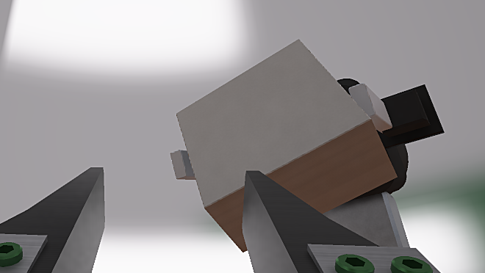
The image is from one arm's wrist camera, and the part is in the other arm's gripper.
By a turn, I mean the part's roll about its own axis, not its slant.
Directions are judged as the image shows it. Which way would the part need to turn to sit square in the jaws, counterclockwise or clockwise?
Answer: clockwise
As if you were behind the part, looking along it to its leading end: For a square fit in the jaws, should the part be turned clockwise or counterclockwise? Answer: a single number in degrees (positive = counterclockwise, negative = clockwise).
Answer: 18
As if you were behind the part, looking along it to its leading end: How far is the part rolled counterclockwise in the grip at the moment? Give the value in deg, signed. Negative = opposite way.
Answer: -18
